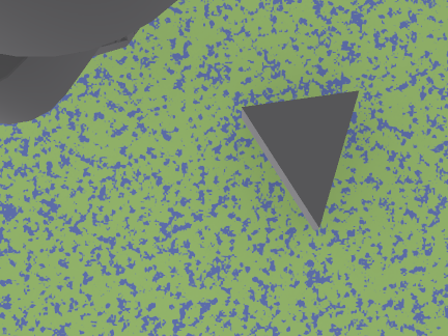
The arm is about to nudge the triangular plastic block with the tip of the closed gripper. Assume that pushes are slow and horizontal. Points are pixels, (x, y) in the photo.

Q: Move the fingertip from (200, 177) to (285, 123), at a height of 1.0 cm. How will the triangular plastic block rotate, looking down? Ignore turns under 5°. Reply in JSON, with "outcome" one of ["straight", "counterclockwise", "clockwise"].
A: {"outcome": "clockwise"}
